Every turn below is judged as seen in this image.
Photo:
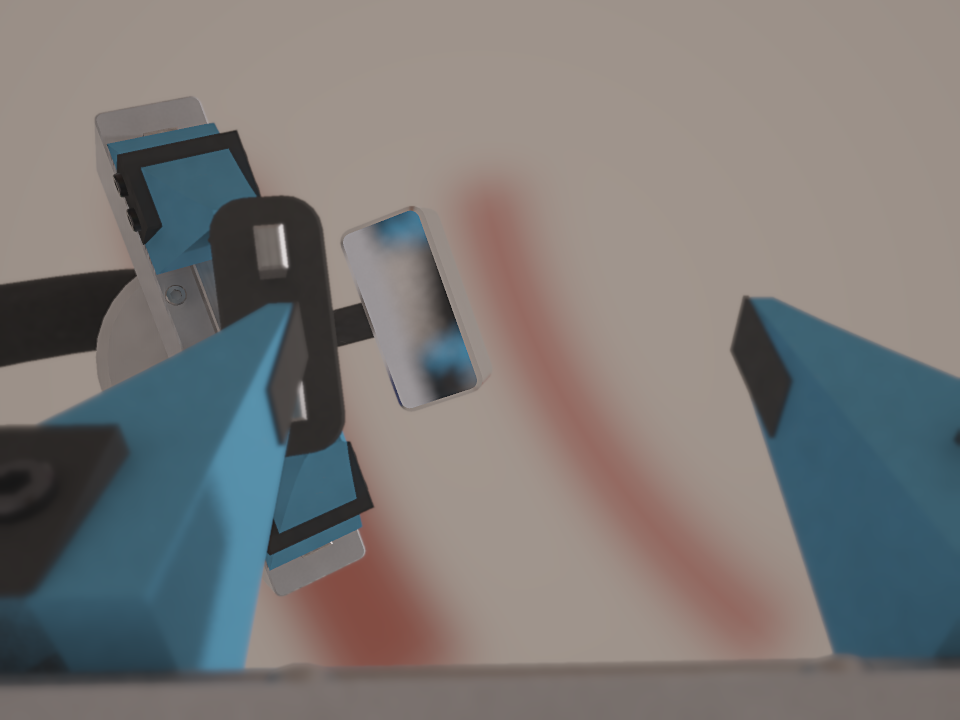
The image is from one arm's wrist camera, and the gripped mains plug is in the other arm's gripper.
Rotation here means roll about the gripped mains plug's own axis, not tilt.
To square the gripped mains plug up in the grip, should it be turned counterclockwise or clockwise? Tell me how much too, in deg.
Counterclockwise, 13°
